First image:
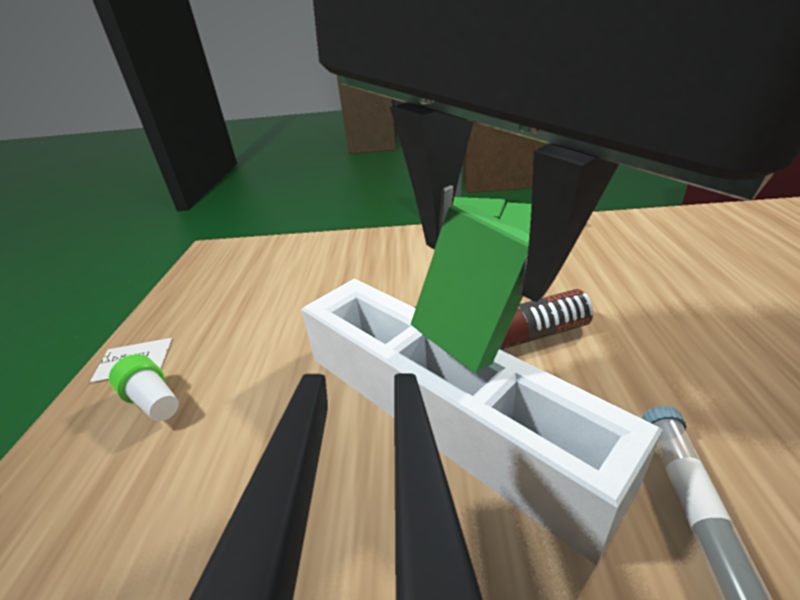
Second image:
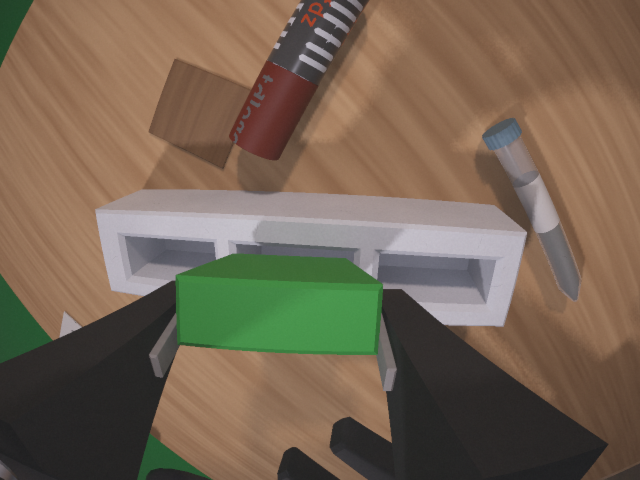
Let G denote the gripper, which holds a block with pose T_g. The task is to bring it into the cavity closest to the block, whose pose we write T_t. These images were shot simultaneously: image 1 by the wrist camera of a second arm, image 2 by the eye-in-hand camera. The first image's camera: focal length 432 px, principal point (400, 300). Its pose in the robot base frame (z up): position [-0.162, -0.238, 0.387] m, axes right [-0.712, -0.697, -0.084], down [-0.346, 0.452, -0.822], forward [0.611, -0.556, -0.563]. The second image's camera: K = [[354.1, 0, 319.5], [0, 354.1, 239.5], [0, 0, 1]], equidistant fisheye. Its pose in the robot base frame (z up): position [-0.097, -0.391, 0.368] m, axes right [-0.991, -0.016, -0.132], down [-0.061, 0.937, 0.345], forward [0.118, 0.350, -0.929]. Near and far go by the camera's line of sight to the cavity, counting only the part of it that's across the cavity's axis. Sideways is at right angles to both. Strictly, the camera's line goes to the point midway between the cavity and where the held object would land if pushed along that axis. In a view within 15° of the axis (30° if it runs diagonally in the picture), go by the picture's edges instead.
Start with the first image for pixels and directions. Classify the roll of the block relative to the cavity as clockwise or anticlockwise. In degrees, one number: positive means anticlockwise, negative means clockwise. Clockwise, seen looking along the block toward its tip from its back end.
-1
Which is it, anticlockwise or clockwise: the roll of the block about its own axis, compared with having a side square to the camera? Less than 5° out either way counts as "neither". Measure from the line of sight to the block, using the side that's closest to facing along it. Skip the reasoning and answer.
clockwise
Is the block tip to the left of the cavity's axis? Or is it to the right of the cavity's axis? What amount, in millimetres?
right, 1.4 mm
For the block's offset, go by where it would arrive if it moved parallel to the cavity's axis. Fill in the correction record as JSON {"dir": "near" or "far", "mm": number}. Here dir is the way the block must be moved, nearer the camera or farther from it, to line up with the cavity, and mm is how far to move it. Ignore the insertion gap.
{"dir": "near", "mm": 1.6}
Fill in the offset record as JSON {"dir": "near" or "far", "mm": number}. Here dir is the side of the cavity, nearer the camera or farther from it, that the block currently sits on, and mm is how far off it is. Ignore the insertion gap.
{"dir": "far", "mm": 1.6}
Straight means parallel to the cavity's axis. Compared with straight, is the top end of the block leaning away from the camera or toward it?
Away
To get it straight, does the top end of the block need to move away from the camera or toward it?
Toward
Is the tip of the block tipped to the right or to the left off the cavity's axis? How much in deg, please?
left, 20°
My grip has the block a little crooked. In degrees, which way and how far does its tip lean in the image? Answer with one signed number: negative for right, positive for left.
20°
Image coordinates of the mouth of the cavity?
(446, 358)
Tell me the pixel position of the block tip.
(449, 345)
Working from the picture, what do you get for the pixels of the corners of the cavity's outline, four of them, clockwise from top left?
(397, 348), (424, 329), (498, 368), (473, 392)
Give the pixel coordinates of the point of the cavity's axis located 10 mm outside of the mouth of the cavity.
(445, 339)
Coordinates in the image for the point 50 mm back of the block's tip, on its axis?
(493, 232)
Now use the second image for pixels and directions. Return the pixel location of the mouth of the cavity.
(292, 273)
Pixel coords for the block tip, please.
(288, 275)
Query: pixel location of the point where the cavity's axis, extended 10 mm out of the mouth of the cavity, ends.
(285, 288)
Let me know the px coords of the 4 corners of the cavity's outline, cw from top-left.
(233, 245), (353, 253), (351, 301), (237, 291)
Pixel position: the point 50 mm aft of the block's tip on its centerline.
(277, 314)
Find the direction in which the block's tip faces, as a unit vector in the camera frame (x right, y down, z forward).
[-0.05, -0.03, 1.00]
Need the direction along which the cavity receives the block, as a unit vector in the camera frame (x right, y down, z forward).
[0.13, -0.35, 0.93]
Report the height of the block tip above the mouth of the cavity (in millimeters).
5.4 mm
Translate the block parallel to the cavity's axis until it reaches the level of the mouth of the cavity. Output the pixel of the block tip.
(292, 268)
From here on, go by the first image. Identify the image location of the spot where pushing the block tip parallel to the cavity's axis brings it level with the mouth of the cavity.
(449, 355)
